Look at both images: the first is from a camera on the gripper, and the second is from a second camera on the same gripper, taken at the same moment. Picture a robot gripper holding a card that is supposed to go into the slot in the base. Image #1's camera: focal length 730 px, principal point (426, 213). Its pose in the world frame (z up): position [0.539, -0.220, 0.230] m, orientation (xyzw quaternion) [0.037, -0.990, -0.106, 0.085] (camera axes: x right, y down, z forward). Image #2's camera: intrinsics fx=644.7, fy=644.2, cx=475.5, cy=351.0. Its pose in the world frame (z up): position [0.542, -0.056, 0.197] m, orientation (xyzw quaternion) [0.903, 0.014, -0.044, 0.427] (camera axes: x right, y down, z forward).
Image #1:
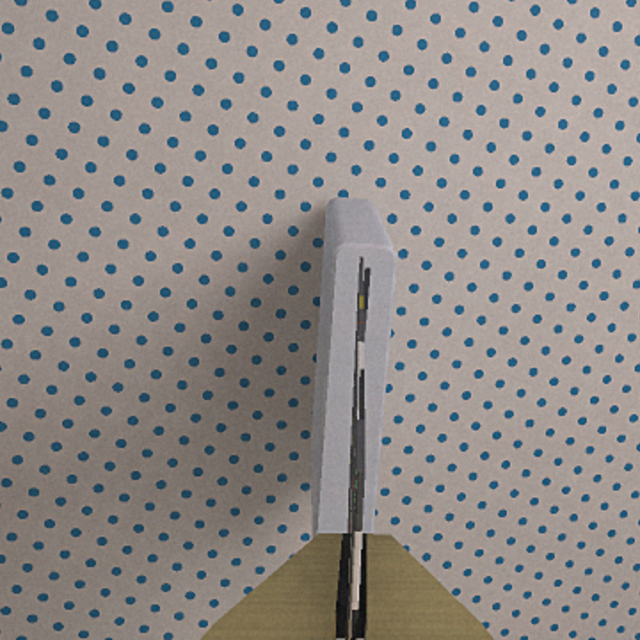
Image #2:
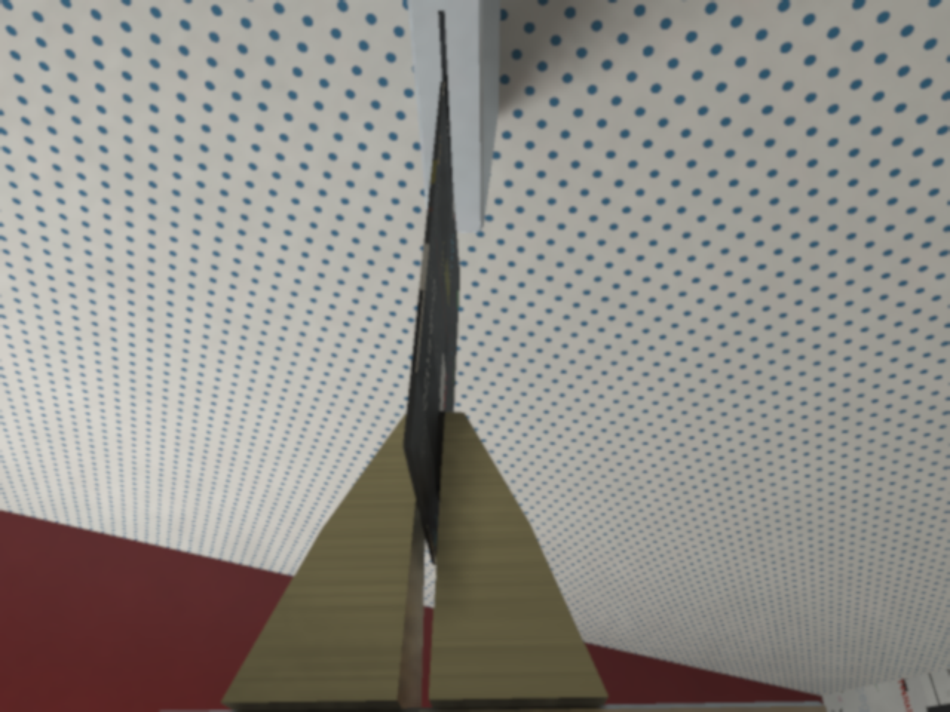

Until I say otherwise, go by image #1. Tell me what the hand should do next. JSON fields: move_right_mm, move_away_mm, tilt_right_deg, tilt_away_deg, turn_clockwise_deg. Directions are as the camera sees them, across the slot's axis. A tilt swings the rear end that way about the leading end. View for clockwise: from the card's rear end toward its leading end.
{"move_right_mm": 0.8, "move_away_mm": 7.6, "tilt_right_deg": 4, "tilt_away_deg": 1, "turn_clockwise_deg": 2}
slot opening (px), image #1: (359, 371)
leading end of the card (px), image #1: (356, 369)
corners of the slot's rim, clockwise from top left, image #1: (364, 271), (370, 271), (355, 465), (349, 465)
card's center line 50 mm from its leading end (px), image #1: (353, 497)
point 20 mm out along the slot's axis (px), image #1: (366, 408)
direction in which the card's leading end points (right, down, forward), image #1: [-0.09, -0.21, 0.97]
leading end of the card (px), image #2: (451, 191)
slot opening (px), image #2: (447, 128)
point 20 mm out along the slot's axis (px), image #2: (436, 177)
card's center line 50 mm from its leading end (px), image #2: (440, 355)
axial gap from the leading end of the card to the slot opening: 14.9 mm
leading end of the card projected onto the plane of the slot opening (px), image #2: (458, 154)
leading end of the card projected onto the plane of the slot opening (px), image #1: (352, 343)
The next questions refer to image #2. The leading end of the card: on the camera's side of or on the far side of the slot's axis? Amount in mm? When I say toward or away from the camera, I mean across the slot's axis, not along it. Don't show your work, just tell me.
far side, 6.6 mm
